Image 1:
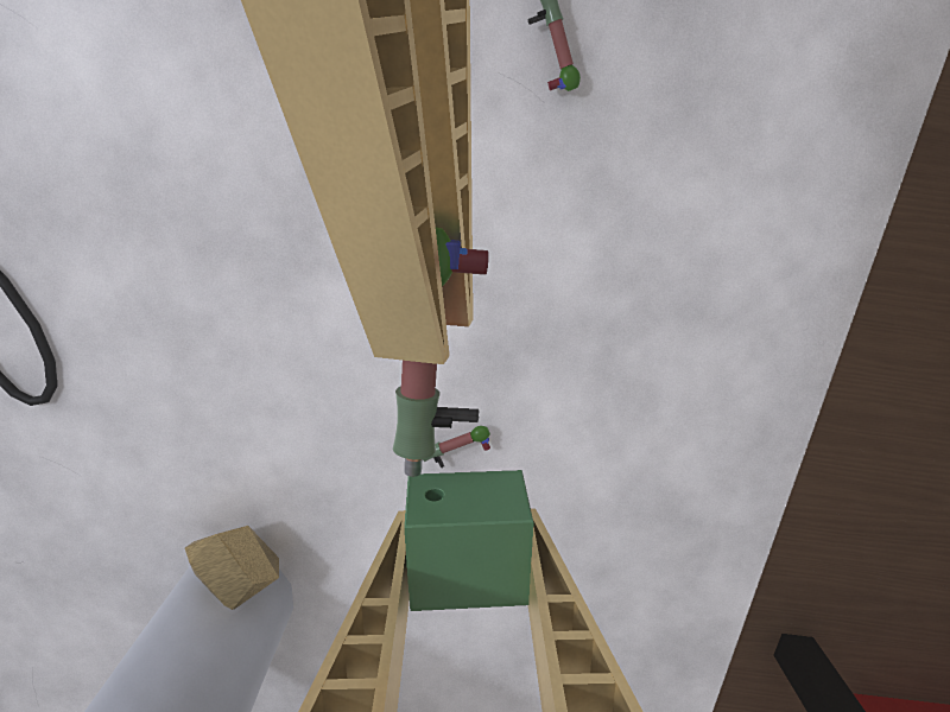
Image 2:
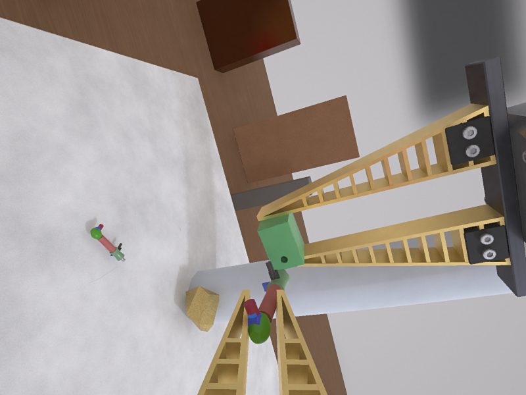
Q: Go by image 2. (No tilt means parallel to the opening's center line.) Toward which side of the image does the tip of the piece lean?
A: Right

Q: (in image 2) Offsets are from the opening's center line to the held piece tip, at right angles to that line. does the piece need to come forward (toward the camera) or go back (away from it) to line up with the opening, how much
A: forward, 4.6 mm

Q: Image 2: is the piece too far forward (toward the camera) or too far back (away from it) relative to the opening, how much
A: too far back, 4.6 mm

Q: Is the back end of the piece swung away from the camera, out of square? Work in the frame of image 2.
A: No
